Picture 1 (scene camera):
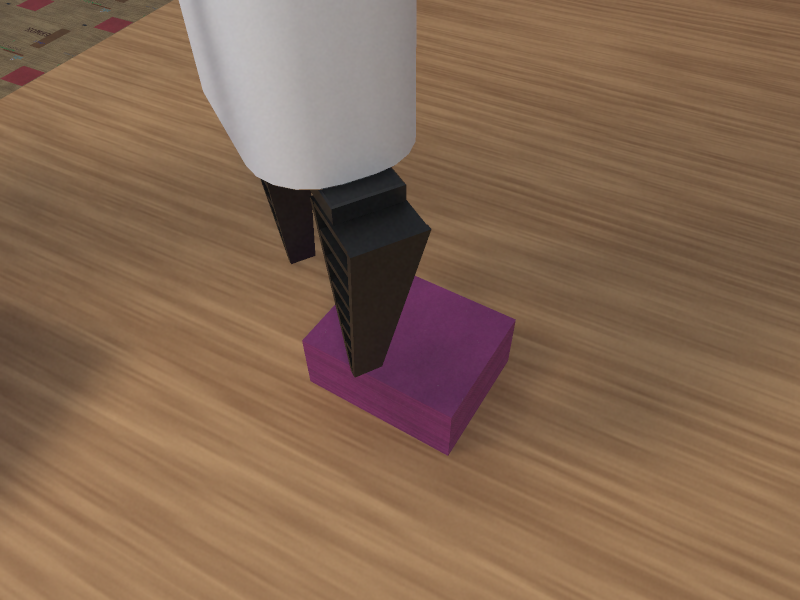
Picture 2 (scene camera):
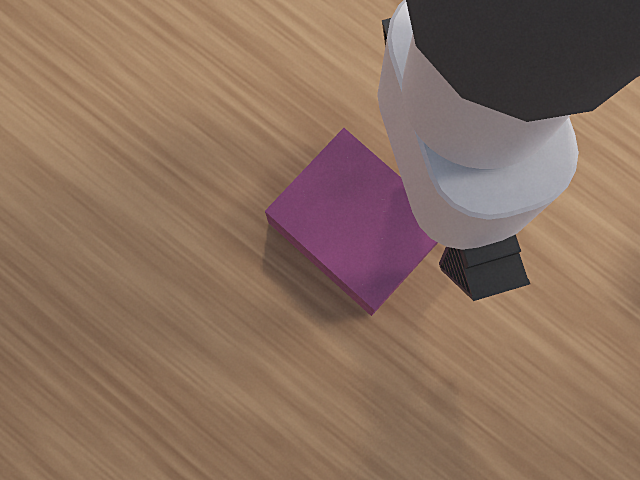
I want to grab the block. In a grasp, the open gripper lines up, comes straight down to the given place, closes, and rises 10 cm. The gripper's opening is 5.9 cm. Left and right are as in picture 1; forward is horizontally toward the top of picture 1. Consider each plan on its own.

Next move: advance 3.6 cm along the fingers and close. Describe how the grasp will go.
It slips out as the fingers close.

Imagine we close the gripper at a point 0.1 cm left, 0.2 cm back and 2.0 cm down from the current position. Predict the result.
The fingers miss it, and close on air.
